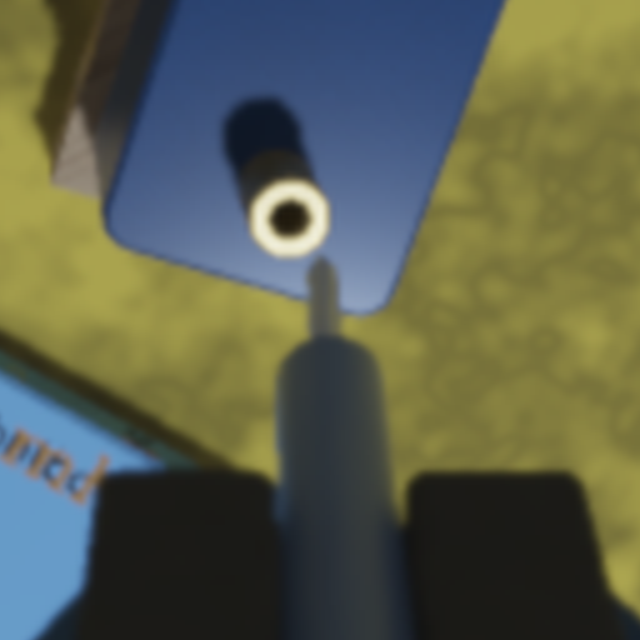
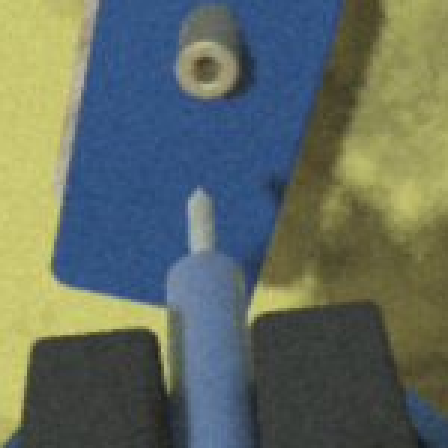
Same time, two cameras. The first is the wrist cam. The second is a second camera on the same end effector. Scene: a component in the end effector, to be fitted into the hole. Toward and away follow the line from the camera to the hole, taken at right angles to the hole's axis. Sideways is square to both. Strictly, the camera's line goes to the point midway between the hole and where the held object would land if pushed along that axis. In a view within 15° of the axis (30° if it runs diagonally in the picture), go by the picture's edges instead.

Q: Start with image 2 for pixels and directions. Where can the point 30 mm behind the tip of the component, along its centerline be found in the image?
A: (210, 364)
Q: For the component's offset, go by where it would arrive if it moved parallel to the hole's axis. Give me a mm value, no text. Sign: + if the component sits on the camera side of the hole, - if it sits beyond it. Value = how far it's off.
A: -3
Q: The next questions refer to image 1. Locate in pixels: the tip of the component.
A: (320, 255)
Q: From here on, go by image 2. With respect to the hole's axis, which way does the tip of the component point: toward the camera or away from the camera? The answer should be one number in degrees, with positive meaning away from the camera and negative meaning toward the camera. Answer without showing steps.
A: +7
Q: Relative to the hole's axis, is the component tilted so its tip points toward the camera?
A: no
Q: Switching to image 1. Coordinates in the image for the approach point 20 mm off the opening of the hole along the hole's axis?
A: (327, 308)
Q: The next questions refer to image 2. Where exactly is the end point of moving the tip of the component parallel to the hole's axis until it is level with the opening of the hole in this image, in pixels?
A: (210, 97)
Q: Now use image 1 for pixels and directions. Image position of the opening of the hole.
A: (290, 219)
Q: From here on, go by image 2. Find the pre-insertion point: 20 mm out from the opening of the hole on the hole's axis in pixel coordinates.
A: (192, 179)
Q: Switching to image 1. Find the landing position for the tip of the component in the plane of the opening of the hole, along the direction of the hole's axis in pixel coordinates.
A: (288, 183)
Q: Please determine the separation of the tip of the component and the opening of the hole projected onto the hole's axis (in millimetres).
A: 17 mm
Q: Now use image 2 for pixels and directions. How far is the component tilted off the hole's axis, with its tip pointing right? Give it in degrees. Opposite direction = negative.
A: -5
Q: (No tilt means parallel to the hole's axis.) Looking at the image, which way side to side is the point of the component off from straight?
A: Left
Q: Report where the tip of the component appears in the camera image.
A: (199, 189)
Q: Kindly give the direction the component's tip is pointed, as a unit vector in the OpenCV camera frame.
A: [0.00, -0.58, 0.81]
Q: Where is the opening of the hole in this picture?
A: (206, 71)
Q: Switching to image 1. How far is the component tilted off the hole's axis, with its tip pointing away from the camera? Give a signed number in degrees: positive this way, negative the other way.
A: -3
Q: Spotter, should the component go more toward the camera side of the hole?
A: No
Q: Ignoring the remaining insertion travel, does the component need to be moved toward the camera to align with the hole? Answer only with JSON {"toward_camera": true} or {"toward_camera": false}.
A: {"toward_camera": false}
